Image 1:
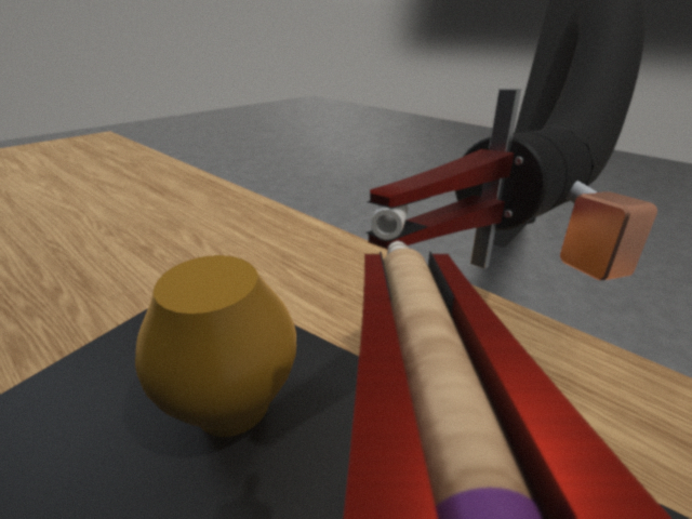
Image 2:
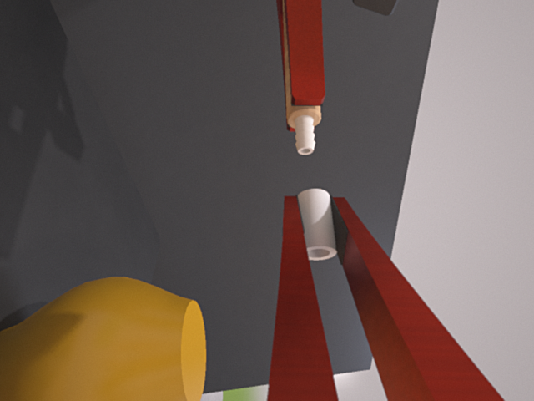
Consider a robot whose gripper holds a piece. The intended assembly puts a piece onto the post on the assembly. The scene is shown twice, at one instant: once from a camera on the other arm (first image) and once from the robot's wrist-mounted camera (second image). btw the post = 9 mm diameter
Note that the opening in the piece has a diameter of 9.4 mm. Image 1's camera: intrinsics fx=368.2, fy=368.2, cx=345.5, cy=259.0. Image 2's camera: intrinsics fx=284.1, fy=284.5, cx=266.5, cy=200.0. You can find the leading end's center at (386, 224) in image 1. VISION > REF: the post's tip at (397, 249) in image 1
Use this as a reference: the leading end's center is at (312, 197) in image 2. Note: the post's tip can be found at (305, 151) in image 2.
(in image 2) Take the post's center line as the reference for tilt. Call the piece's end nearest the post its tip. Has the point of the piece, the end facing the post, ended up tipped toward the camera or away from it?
Away from it
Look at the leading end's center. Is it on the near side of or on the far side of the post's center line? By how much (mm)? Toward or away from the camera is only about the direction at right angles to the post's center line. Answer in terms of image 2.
Far side, 3 mm
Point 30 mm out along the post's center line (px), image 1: (389, 223)
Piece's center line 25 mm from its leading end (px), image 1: (393, 209)
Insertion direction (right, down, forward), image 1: [0.00, 0.43, -0.90]
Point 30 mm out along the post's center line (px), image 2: (309, 213)
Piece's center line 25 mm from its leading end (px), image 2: (317, 250)
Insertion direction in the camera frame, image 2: [-0.01, -0.95, 0.32]
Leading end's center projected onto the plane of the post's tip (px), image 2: (310, 153)
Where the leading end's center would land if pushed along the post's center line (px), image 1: (392, 244)
